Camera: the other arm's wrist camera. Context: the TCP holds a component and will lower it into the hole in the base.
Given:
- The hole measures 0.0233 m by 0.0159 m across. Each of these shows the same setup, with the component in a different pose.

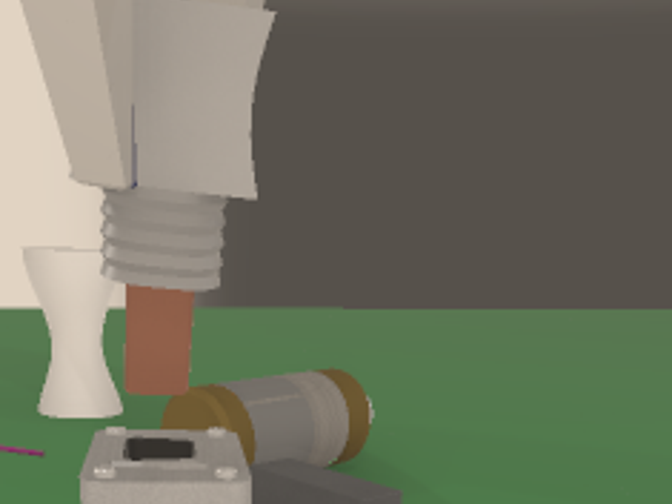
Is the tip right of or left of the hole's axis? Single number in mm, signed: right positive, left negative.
0
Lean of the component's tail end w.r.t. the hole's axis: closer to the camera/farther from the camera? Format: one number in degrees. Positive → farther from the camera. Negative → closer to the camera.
-9.2
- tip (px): [156, 381]
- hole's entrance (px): [159, 448]
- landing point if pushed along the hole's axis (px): [158, 446]

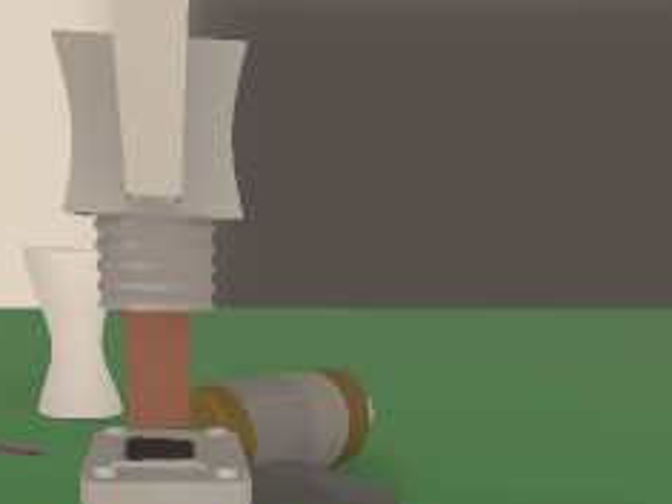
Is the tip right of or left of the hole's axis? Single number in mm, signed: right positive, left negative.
0
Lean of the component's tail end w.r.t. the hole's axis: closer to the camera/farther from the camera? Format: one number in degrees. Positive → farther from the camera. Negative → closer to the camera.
+0.1
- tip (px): [159, 419]
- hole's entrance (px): [159, 448]
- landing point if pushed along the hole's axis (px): [160, 448]

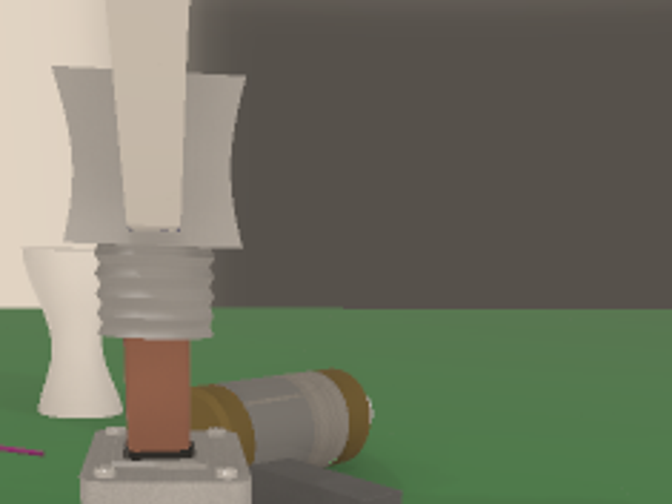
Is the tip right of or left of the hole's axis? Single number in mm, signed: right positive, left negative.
0
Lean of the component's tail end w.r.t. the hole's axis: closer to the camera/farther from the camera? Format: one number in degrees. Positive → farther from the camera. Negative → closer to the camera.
0.0
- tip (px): [159, 442]
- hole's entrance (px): [159, 448]
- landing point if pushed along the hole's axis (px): [159, 448]

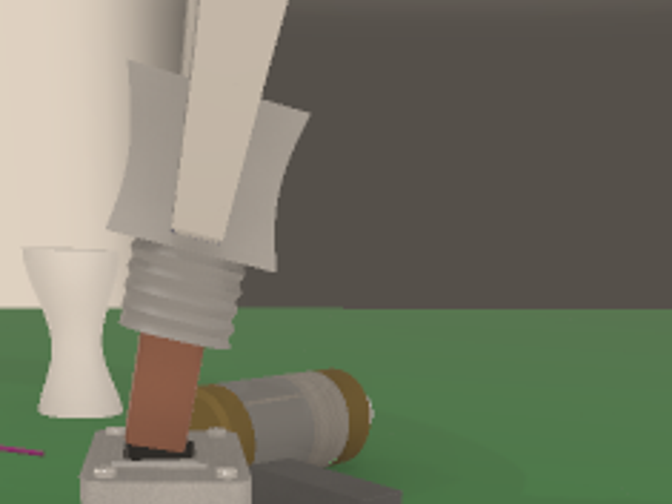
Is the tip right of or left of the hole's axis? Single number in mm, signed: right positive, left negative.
-1
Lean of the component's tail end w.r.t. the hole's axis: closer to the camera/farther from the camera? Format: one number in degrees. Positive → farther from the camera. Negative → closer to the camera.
0.0
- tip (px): [154, 439]
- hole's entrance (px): [159, 448]
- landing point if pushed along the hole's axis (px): [154, 445]

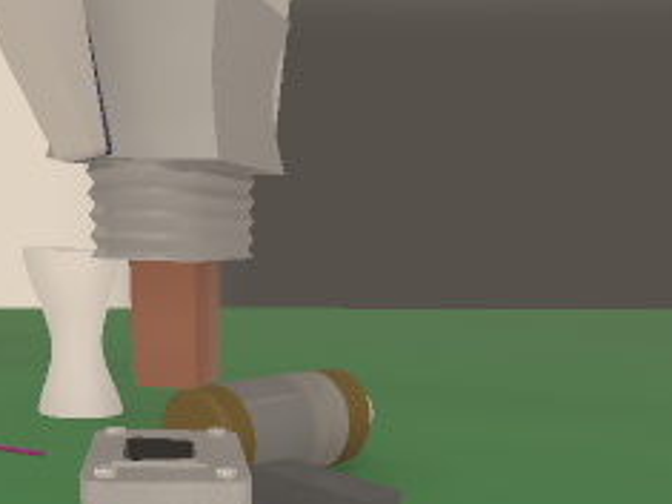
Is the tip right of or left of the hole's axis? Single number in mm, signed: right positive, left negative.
+5
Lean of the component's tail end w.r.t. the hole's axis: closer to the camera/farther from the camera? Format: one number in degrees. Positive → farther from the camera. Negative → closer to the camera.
-0.2
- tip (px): [179, 381]
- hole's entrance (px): [159, 448]
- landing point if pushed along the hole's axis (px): [180, 450]

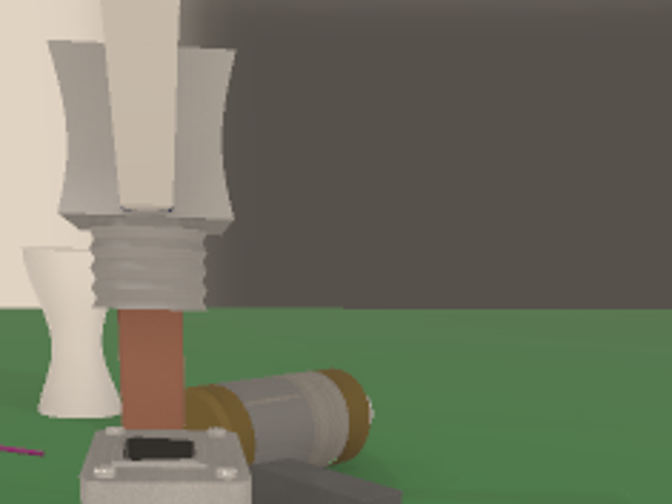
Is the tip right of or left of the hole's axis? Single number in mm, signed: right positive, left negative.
-1
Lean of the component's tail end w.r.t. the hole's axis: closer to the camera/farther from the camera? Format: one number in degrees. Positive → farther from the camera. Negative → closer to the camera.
+3.7
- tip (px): [154, 424]
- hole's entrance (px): [159, 448]
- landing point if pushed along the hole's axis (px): [154, 445]

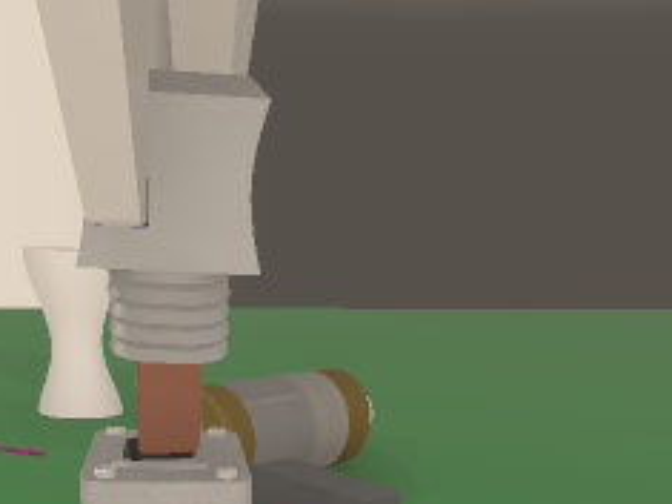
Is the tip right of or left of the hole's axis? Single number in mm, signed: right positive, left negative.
+2
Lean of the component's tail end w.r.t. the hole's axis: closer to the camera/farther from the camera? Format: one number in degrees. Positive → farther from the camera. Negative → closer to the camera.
-11.7
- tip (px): [169, 436]
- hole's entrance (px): [159, 448]
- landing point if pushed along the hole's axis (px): [169, 448]

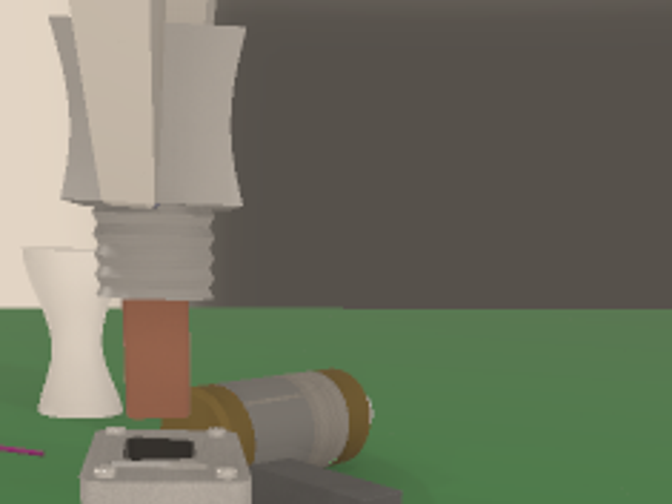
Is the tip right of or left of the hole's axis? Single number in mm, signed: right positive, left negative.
0
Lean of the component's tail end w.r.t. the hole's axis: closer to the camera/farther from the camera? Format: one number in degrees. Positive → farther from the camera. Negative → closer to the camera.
-0.1
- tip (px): [158, 410]
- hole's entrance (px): [159, 448]
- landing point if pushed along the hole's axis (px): [159, 447]
